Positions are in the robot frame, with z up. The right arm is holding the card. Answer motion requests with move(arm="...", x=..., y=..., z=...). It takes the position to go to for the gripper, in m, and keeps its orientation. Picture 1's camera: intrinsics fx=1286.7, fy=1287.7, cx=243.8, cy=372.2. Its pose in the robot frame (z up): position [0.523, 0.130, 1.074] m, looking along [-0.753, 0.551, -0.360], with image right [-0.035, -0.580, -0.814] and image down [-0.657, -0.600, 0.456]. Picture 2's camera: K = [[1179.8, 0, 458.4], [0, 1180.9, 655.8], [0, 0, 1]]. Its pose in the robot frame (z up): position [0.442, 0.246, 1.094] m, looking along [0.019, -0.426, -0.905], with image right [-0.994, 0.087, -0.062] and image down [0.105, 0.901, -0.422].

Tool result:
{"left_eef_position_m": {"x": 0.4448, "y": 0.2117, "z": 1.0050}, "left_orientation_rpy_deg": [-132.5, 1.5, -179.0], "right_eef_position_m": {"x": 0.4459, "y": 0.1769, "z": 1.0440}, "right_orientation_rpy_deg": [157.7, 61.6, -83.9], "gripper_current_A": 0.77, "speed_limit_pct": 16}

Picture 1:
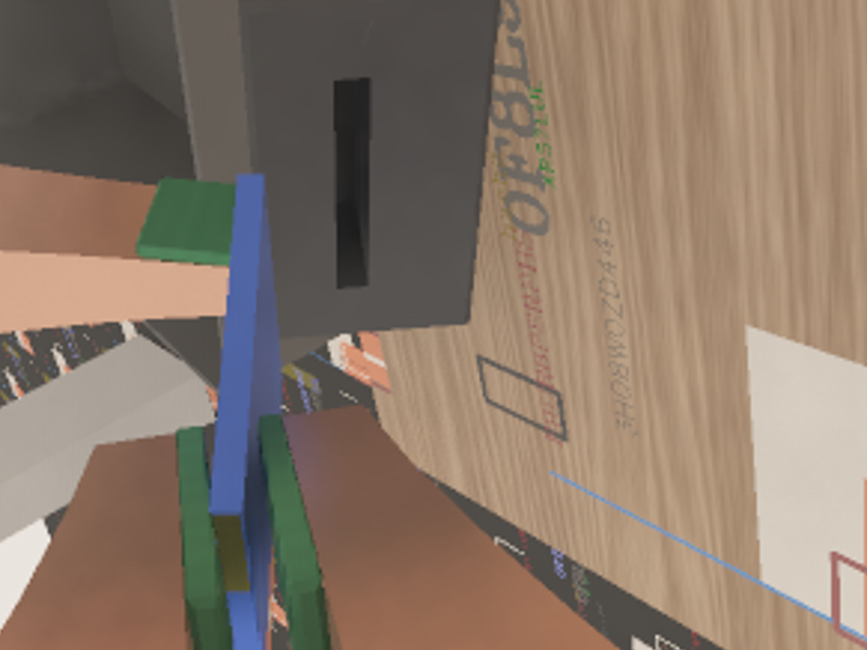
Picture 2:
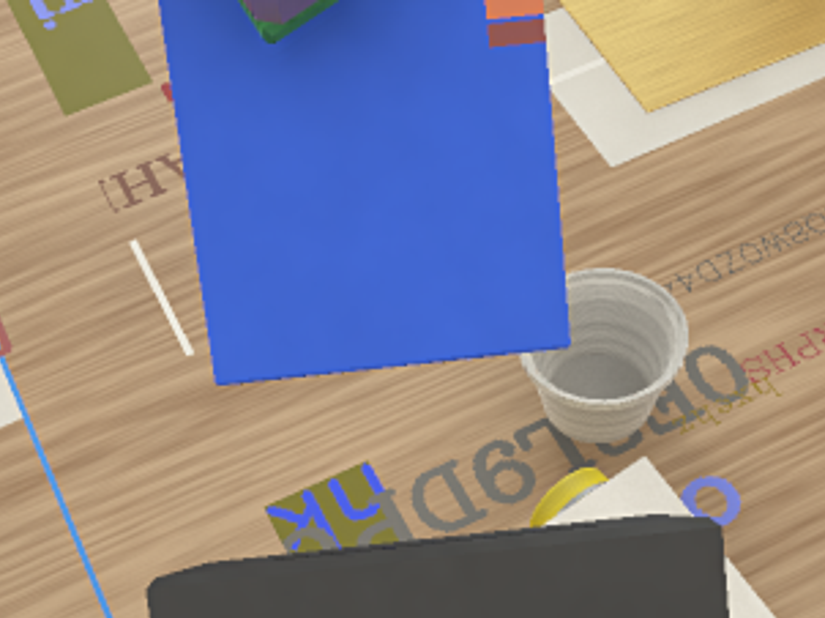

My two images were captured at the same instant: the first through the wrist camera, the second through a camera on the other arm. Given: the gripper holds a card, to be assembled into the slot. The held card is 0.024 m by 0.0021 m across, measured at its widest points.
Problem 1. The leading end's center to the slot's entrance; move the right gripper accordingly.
move(arm="right", x=0.4446, y=0.1825, z=1.0297)

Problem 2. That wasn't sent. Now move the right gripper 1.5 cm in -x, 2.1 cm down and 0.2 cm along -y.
move(arm="right", x=0.4309, y=0.1749, z=1.0230)
